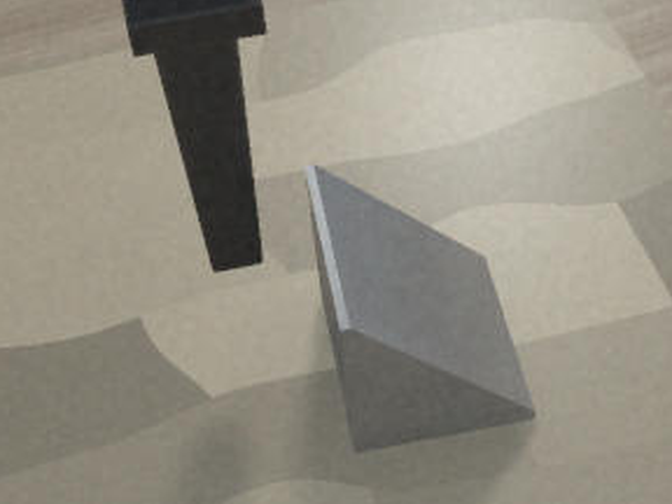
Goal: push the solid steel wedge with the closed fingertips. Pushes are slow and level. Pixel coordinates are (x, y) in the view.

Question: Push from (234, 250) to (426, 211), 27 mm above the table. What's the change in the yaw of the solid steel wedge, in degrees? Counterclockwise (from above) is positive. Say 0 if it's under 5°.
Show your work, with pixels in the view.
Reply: In the view, it goes mostly right.
The center of mass is at (395, 317). Projected to the push's height, it's at (393, 282).
The push's line passes above the center of mass.
Pushing right, above the center of mass, turns it clockwise.
Answer: -49
